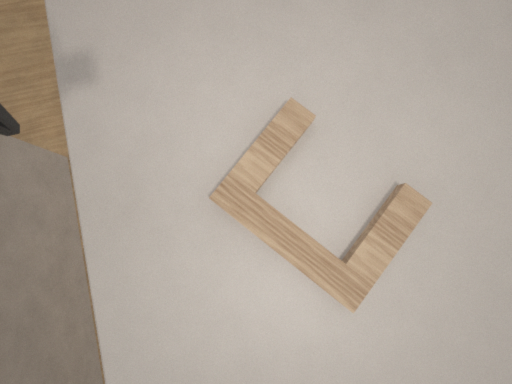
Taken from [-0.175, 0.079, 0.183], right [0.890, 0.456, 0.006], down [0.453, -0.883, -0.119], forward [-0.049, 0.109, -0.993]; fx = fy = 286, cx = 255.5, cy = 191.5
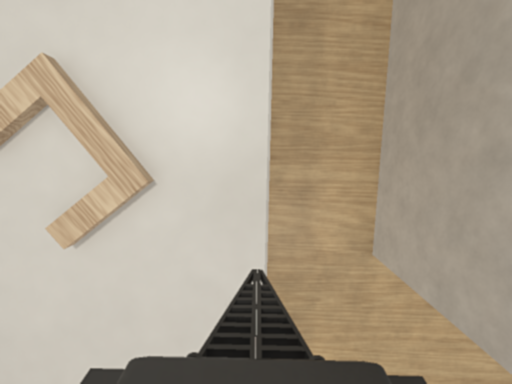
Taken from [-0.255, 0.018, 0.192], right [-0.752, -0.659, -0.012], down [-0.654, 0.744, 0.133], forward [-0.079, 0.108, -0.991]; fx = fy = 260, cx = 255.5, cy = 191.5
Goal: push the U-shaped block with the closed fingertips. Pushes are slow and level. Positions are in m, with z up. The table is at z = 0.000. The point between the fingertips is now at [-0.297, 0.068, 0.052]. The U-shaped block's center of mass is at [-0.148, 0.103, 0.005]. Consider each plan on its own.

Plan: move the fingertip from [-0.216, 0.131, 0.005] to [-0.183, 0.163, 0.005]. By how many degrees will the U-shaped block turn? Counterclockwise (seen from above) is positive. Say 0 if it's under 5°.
-10

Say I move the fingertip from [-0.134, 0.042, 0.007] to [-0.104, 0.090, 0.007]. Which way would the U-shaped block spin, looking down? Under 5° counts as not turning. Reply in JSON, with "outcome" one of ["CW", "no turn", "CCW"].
{"outcome": "CCW"}

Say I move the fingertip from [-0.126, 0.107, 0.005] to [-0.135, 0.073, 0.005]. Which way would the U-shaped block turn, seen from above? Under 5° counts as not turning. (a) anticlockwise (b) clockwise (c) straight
b

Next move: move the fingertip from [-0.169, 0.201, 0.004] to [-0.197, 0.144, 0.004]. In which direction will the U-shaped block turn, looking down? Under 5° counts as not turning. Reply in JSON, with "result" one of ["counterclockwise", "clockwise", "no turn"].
{"result": "counterclockwise"}

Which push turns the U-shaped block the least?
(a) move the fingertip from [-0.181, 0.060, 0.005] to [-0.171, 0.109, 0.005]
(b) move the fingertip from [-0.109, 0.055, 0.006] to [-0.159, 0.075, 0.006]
(b)

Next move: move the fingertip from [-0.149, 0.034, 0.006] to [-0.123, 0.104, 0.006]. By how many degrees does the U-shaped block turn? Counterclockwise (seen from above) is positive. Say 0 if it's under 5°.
28

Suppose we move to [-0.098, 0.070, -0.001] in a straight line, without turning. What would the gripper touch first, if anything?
The U-shaped block

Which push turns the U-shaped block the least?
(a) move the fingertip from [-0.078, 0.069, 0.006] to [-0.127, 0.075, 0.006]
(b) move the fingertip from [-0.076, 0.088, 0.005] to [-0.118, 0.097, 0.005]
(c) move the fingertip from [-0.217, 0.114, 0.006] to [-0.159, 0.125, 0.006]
(b)

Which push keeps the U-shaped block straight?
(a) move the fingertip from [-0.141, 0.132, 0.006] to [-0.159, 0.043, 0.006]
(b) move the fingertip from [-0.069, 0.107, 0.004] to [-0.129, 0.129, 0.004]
(a)

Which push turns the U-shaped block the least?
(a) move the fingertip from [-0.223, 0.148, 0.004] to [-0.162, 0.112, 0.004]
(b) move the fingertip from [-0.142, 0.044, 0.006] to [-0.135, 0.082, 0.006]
(a)
